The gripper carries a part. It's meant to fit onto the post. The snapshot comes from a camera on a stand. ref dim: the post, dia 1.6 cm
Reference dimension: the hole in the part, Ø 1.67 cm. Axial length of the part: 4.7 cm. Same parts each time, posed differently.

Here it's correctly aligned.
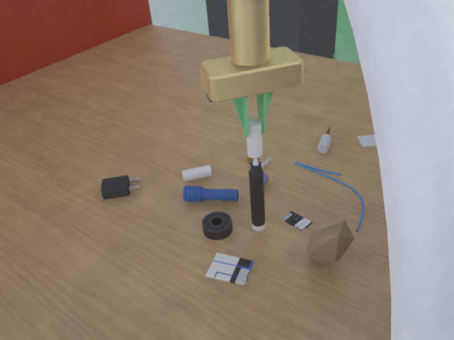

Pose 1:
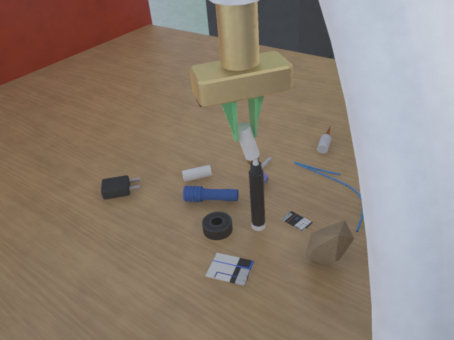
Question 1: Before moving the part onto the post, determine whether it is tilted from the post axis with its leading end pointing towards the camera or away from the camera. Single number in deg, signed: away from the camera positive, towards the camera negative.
4.2
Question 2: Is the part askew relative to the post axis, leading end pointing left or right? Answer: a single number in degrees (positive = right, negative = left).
13.3

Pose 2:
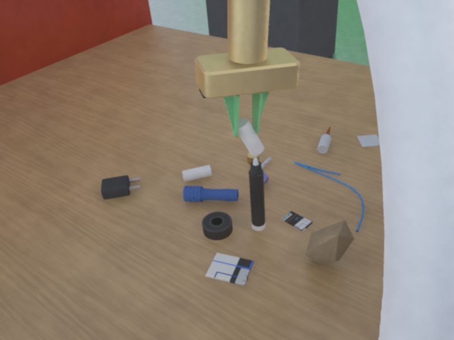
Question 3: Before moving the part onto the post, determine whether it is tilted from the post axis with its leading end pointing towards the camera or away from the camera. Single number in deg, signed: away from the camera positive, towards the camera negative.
4.5
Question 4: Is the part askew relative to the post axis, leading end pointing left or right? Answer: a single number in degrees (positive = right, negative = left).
22.7

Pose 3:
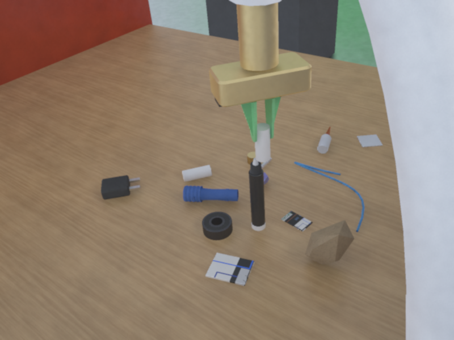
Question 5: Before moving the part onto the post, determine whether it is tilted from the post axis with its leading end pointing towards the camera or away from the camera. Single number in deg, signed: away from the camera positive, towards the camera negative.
1.0
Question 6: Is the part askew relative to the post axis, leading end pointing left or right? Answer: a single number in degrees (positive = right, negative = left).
-0.1

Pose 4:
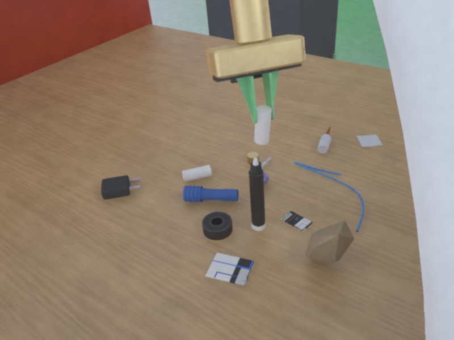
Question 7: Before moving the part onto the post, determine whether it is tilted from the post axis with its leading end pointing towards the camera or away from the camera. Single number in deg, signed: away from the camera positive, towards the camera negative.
2.8
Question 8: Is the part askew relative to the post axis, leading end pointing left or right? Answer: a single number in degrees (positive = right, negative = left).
-5.6

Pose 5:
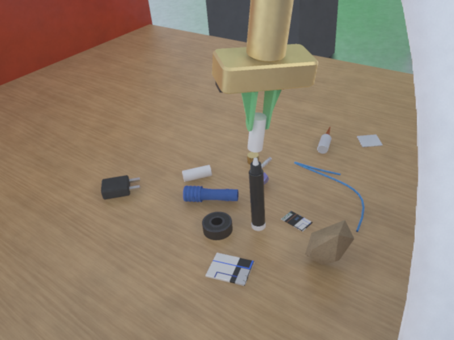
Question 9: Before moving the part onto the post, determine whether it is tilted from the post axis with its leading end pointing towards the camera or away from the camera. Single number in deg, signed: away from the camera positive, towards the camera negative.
2.5
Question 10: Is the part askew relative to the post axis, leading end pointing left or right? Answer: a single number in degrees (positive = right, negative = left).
-7.6

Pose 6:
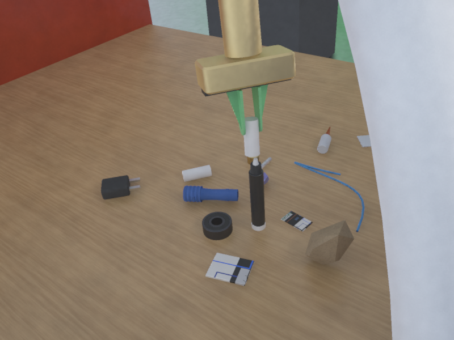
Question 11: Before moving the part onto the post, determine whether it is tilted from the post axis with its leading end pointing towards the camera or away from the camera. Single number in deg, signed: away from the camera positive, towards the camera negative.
-11.9
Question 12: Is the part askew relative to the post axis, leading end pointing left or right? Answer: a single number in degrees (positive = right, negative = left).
0.1

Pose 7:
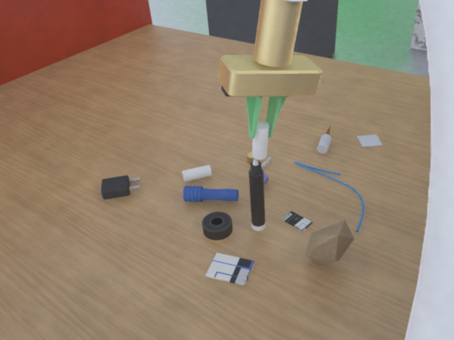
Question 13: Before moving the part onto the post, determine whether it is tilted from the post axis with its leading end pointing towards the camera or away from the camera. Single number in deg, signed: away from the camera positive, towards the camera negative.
3.9
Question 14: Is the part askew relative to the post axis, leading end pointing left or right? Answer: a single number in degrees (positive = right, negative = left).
-4.2
